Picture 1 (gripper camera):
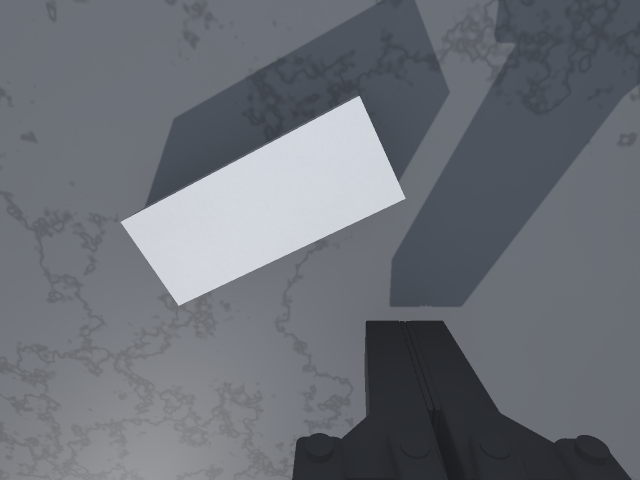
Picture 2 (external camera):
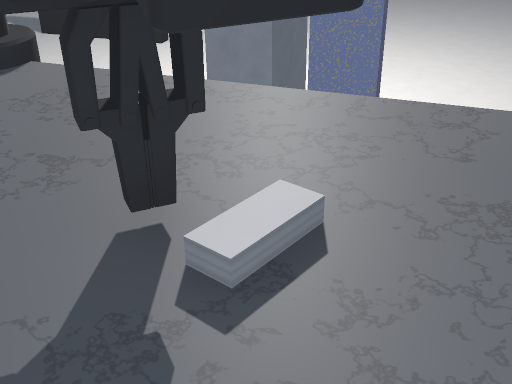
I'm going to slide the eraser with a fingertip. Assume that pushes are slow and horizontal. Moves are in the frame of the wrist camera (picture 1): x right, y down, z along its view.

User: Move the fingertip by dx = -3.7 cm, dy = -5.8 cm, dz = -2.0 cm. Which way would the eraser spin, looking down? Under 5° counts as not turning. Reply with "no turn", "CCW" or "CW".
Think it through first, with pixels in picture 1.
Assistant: The push goes from (403, 344) to (251, 98).
In picture 1, it goes mostly up.
The center of mass is at (264, 203).
The push's line passes right of the center of mass.
Pushing up, right of the center of mass, turns it counterclockwise.
Answer: CCW

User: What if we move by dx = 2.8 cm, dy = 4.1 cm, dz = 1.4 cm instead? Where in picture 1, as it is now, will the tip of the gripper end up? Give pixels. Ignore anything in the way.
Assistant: (486, 471)

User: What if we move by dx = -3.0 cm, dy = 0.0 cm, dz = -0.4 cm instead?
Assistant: (288, 348)
